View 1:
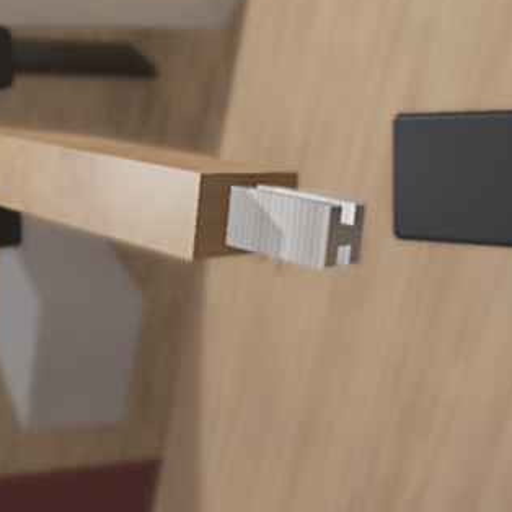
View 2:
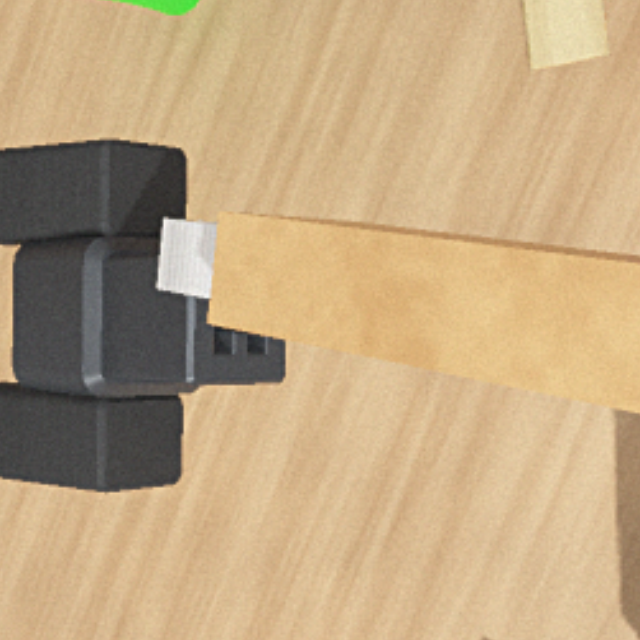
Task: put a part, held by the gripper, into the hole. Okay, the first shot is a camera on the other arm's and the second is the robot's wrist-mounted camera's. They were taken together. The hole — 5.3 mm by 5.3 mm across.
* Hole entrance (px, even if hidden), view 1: (419, 175)
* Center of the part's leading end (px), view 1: (345, 235)
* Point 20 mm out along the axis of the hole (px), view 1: (226, 172)
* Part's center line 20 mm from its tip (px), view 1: (167, 196)
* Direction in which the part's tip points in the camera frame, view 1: [0.64, 0.12, -0.75]
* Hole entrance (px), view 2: (241, 319)
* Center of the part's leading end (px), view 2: (184, 254)
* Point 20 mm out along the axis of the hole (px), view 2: (437, 324)
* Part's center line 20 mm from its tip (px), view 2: (397, 288)
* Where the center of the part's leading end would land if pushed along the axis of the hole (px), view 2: (164, 255)
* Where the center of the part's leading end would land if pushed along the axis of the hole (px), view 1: (373, 237)

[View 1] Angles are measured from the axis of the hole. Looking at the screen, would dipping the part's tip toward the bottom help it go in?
No

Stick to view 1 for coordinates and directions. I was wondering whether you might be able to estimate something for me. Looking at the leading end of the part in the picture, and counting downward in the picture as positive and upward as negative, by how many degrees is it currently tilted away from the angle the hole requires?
+7°

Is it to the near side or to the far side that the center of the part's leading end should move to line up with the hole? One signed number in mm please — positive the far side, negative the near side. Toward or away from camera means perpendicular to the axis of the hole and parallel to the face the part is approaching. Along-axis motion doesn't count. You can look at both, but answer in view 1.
7

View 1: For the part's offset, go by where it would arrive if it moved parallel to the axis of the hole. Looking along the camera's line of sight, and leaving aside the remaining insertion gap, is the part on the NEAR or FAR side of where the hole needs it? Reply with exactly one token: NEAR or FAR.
NEAR

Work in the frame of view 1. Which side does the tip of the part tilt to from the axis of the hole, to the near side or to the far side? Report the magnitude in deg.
4° to the near side

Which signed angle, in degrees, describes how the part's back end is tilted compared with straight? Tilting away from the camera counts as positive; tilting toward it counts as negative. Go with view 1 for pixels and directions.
+4°
